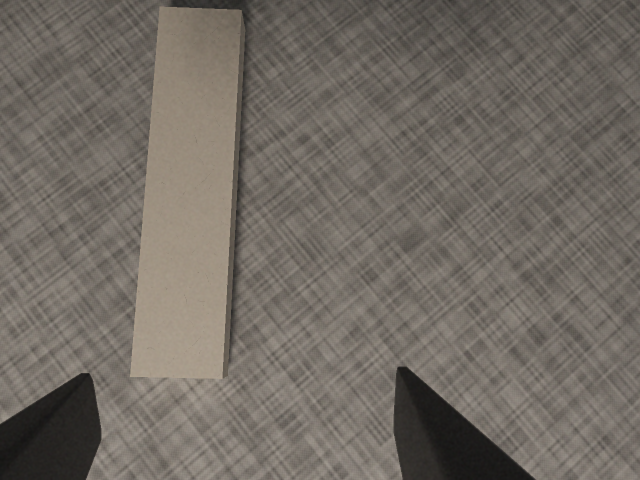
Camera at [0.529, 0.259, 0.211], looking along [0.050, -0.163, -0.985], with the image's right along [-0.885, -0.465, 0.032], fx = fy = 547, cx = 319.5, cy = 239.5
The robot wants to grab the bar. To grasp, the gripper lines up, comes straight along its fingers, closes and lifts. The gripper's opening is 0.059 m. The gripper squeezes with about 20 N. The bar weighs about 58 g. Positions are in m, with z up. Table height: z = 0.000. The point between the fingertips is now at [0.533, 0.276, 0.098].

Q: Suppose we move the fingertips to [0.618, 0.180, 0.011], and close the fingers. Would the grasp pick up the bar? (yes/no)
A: yes

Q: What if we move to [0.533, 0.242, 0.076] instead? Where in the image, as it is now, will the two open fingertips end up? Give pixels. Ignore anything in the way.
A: [202, 268] and [439, 264]

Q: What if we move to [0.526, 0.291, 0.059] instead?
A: [143, 453] and [368, 448]

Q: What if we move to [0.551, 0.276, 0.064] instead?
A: [86, 355] and [312, 350]

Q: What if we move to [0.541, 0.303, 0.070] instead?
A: [49, 477] and [295, 470]

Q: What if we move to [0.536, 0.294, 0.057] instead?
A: [107, 441] and [330, 436]

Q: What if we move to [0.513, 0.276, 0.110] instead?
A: [168, 468] and [504, 459]
